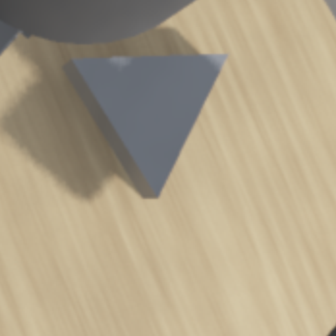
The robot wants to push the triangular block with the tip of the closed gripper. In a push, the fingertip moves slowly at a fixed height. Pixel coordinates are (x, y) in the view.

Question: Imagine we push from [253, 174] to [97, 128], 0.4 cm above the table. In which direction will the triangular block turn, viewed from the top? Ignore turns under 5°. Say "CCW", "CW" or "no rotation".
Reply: CW
